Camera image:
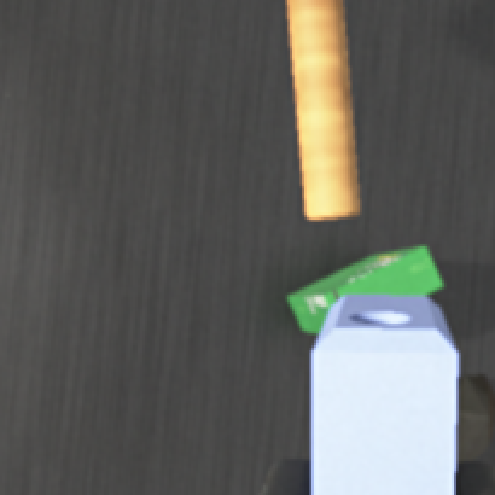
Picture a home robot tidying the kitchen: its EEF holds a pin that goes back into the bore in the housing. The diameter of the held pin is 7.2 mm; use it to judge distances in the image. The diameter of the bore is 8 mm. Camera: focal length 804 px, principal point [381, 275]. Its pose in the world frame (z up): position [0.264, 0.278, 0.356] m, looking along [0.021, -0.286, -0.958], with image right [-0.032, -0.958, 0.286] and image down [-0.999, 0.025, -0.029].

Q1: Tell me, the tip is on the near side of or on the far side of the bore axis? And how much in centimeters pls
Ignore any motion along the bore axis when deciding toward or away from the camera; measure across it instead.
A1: 0.70 cm to the far side
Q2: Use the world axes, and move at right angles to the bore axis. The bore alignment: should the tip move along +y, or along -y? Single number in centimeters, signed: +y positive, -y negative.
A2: -0.41
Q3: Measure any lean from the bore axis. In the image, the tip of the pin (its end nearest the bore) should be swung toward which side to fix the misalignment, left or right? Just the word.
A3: left
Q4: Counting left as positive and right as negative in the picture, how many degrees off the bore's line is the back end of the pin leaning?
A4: 5°
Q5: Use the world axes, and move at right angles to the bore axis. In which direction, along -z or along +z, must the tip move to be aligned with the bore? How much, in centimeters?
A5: 0.83 cm +z
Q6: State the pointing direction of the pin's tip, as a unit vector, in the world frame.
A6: [-0.99, -0.07, -0.08]
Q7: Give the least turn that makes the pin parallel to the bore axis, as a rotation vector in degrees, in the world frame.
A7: [1, -4, -4]
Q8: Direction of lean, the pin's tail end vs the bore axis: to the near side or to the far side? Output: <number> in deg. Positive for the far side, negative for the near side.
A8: 3
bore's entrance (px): [379, 318]
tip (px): [333, 218]
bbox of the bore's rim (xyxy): [348, 312, 411, 323]
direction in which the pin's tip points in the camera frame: [0.08, 0.99, 0.07]
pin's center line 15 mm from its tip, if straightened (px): [334, 103]
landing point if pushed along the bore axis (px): [333, 308]
